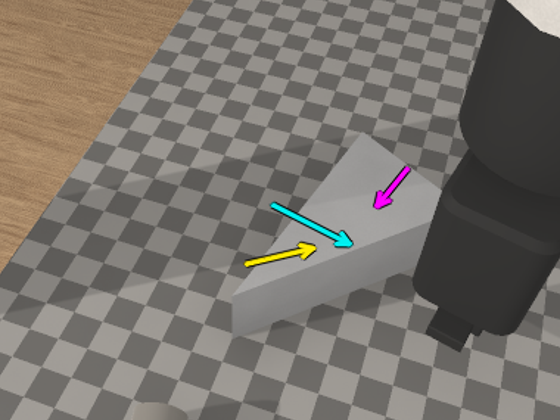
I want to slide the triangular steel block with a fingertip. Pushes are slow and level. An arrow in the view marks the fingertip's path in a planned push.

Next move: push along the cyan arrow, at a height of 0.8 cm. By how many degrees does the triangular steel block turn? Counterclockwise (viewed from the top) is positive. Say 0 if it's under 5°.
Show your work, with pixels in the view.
The push goes from (273, 205) to (349, 244).
In the view, it goes mostly right.
The center of mass is at (352, 230). Projected to the push's height, it's at (350, 243).
The push's line passes through the center of mass.
Pushing right, through the center of mass, slides it with almost no turn.
Answer: 0
